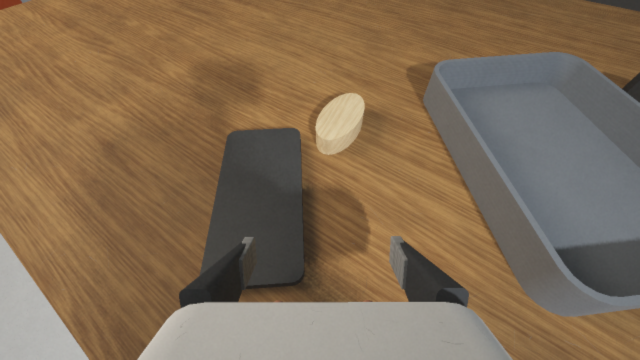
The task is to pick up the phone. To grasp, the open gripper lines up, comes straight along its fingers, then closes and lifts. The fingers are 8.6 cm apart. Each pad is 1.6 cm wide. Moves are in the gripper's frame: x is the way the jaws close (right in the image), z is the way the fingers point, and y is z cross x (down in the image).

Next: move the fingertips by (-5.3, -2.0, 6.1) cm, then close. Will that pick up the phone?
Yes
